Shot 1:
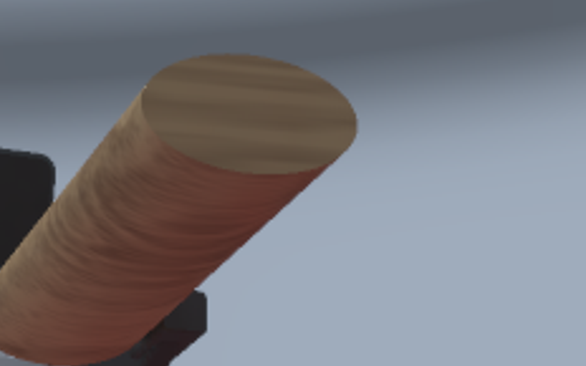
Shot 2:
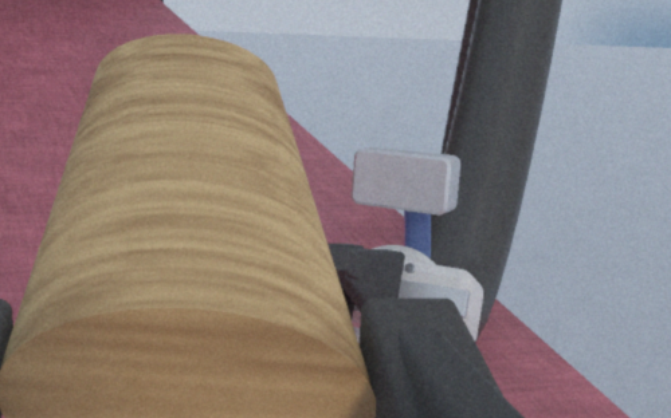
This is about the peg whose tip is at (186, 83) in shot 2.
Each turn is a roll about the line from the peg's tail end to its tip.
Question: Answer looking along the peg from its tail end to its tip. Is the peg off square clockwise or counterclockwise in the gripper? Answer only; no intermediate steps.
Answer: clockwise

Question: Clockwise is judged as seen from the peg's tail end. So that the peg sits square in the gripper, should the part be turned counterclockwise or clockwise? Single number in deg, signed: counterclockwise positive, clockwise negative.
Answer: 5

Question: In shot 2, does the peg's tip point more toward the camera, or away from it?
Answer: away

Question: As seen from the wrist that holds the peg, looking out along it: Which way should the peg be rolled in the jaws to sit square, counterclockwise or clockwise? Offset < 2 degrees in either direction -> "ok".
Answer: counterclockwise

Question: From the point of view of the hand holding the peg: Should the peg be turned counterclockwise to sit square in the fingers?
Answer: yes
